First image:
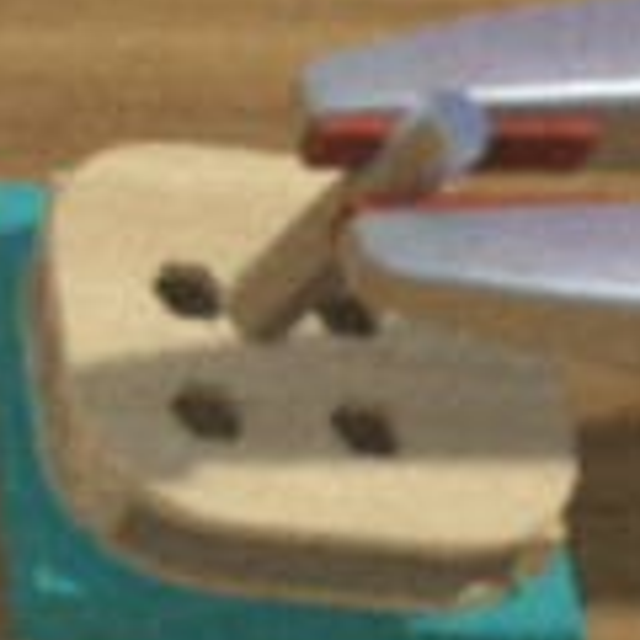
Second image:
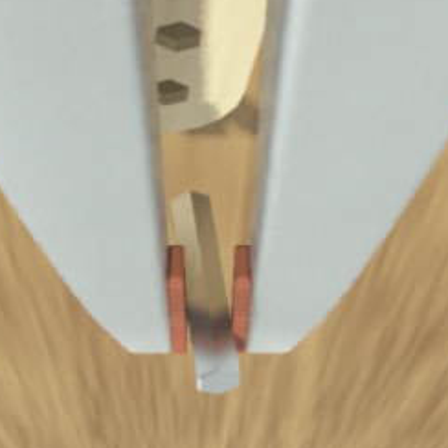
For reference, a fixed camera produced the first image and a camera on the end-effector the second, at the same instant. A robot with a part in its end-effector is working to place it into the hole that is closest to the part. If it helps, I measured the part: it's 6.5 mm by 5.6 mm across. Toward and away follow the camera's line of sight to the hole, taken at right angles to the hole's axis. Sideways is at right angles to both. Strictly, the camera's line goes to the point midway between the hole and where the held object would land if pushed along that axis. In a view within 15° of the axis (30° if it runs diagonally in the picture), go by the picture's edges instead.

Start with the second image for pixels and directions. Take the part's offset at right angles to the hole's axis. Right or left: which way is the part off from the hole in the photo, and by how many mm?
Right, 3 mm

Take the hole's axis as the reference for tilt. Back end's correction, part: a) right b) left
b

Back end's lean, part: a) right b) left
a

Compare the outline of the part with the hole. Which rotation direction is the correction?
Clockwise

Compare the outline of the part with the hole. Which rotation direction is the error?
Counterclockwise

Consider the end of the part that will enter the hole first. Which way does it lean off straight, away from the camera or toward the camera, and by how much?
Away from the camera, 13.6°

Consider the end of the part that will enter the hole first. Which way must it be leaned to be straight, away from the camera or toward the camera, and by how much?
Toward the camera, 13.6°

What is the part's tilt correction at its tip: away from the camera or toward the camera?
The tip needs 13.6° toward the camera.

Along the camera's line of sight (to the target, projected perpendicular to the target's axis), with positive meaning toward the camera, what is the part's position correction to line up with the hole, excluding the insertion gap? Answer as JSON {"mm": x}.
{"mm": 3}
